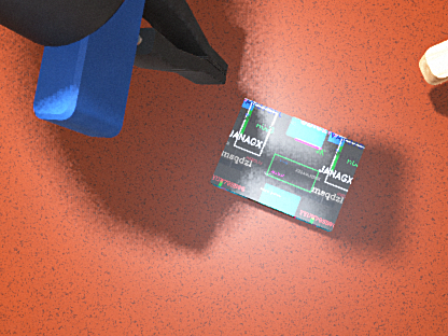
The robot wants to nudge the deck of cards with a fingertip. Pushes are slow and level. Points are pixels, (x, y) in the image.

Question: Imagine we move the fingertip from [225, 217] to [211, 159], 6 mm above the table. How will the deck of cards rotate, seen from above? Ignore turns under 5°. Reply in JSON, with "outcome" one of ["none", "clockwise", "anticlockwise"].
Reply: {"outcome": "clockwise"}
